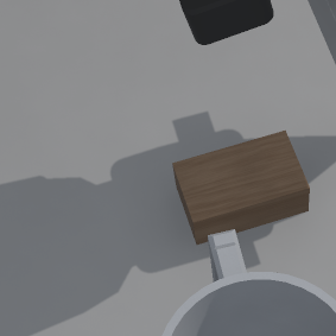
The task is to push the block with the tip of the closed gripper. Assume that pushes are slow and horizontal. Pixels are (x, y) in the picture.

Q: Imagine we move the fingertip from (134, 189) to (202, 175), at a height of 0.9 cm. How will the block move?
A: It slides, and turns clockwise by about 5° (seen from above).
